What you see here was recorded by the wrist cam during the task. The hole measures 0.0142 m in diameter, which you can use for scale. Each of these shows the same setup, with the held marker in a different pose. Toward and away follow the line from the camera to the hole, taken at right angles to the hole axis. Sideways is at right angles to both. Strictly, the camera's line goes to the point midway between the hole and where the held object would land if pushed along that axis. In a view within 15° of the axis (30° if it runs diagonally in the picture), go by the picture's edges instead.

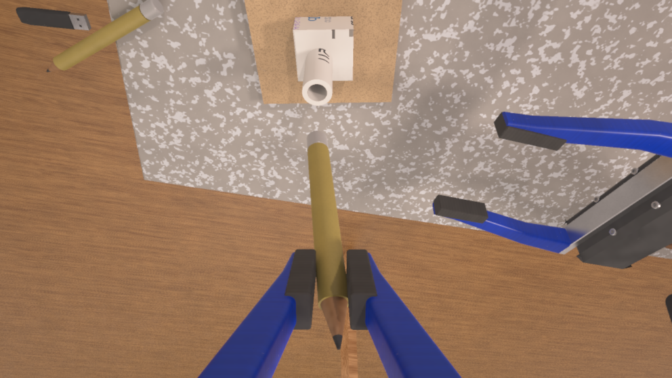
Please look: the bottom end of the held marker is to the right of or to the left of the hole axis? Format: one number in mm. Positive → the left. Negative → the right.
-1.4
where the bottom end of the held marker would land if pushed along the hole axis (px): (319, 94)

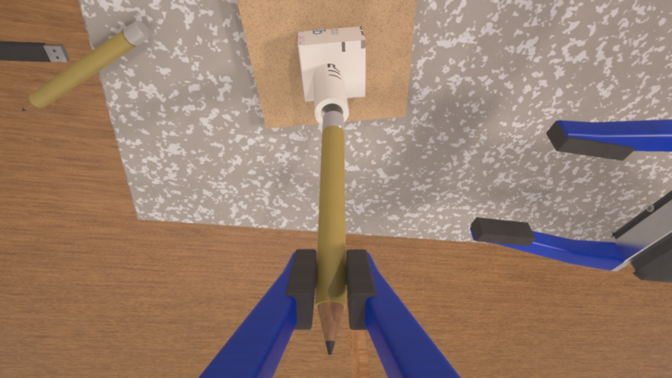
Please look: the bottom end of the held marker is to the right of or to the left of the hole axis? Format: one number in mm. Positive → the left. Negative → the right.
-0.6
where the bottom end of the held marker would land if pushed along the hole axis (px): (332, 107)

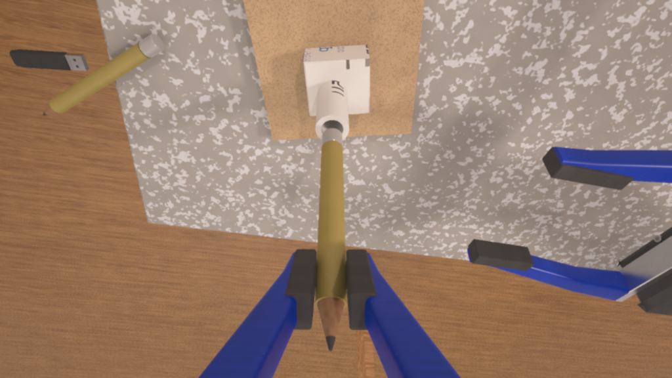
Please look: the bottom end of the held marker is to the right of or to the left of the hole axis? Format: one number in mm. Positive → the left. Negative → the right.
0.0
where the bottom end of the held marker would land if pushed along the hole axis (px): (332, 129)

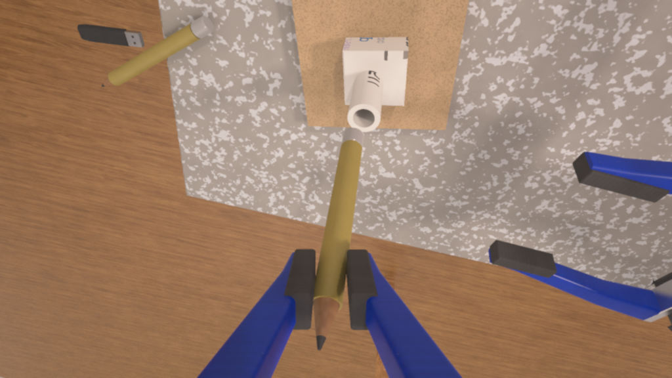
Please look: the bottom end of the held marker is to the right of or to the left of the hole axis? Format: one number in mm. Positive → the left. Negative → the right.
4.8
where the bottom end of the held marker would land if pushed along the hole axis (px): (356, 119)

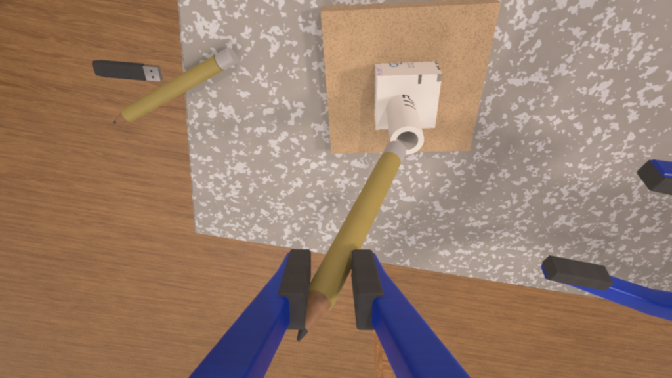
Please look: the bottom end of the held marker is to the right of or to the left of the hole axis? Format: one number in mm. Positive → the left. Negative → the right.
7.4
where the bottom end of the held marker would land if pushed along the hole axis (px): (394, 138)

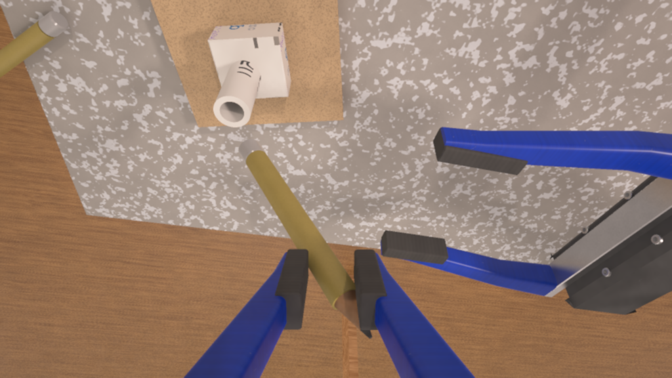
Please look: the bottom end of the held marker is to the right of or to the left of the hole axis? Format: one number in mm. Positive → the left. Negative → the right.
-14.9
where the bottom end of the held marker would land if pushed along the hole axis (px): (251, 135)

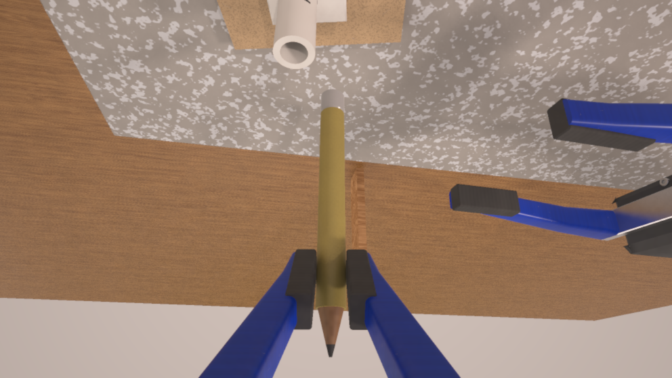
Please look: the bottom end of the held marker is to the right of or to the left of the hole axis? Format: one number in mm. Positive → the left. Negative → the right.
-21.3
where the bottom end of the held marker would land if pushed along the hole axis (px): (332, 87)

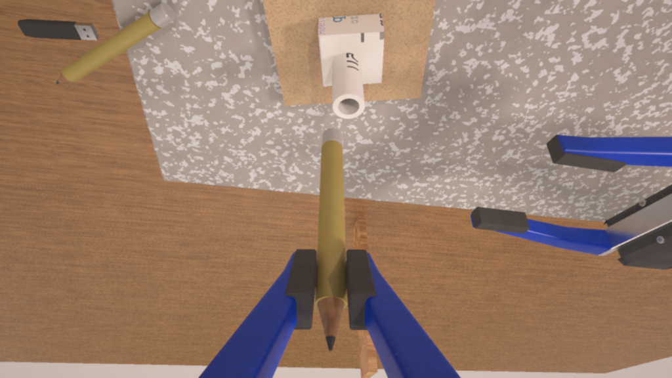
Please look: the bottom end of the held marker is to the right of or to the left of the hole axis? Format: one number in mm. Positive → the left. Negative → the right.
11.3
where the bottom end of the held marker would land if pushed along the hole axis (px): (331, 106)
